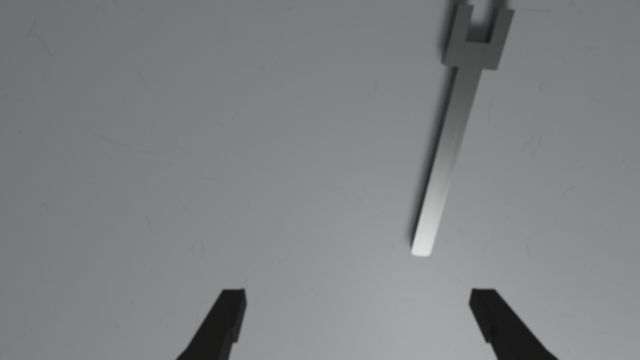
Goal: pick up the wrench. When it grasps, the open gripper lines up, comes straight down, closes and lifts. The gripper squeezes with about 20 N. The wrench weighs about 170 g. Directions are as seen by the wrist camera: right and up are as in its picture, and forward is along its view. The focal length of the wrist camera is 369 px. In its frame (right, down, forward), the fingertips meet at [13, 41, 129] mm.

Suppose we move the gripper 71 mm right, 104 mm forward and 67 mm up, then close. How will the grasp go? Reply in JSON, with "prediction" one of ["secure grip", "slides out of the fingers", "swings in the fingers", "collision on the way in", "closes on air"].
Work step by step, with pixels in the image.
Open fingertips: [390, 139] and [514, 138]
Their height above the table: 4 mm
Way in: clear.
The fingers overlap it by 4 mm from their tips.
Width at the pads: 14 mm
Once gripped, the pads press on it about 5° from head-on.
Weight: about 170 g
Center of mass: [449, 137], 1 mm horizontally from the middle of where it's gripped
The pads can hold that.
Answer: {"prediction": "secure grip"}
